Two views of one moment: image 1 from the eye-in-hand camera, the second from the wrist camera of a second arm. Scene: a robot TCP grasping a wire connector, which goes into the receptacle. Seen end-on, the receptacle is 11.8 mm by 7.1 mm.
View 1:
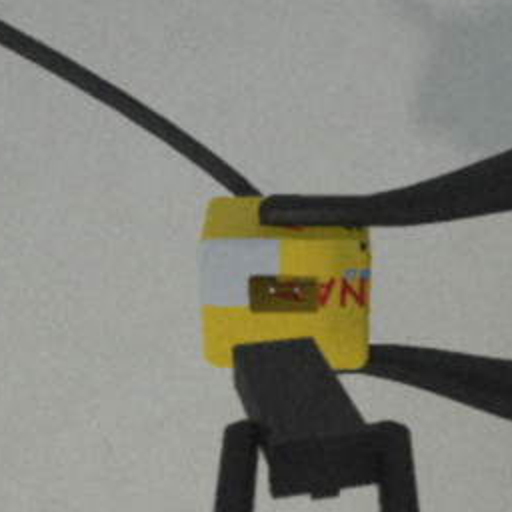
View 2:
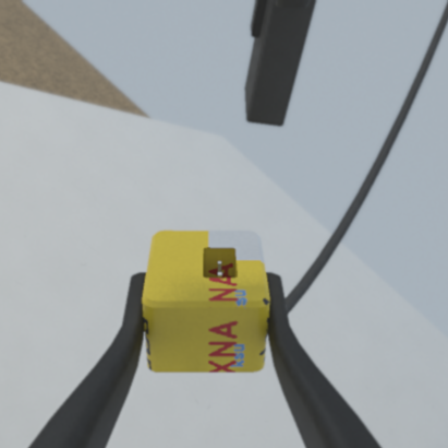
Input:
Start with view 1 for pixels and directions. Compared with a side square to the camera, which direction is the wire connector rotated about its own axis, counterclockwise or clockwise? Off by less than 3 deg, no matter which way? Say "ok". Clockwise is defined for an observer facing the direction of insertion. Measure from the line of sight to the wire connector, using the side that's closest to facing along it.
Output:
clockwise
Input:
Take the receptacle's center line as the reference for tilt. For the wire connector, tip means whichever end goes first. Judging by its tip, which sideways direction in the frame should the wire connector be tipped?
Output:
Right
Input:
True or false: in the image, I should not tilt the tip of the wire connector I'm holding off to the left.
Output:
True
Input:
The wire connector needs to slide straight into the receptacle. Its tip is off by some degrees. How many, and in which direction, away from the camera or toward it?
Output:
8 degrees, away from the camera.
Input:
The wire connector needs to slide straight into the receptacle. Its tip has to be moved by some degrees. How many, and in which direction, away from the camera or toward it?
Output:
8 degrees, toward the camera.
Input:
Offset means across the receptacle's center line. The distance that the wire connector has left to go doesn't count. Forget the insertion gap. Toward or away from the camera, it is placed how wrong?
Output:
Too much toward the camera
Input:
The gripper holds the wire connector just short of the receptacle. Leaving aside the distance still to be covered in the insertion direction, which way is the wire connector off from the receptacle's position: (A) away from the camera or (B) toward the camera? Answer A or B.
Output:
B
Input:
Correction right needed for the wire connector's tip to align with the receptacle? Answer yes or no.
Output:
yes
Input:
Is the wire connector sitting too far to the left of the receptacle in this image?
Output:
Yes
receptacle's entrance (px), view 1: x=283, y=294
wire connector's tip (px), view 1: x=273, y=361
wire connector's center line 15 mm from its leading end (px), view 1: x=298, y=410
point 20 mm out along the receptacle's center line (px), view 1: x=280, y=357
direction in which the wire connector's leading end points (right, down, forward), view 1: [-0.28, -0.46, 0.85]
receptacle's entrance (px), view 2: x=219, y=262
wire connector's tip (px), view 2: x=263, y=107
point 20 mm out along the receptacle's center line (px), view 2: x=221, y=174
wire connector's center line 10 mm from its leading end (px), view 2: x=275, y=54
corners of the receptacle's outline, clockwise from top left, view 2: x=203, y=247, x=235, y=247, x=237, y=278, x=202, y=278
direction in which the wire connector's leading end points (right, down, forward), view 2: [-0.15, 0.65, 0.74]
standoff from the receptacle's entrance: 33 mm
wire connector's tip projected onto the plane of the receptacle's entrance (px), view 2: x=254, y=261
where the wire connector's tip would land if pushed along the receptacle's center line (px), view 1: x=281, y=254
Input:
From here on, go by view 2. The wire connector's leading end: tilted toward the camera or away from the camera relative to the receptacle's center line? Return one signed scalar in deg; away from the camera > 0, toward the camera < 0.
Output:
14
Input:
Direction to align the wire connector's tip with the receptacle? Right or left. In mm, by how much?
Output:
7 mm left
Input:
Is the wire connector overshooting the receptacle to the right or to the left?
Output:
right
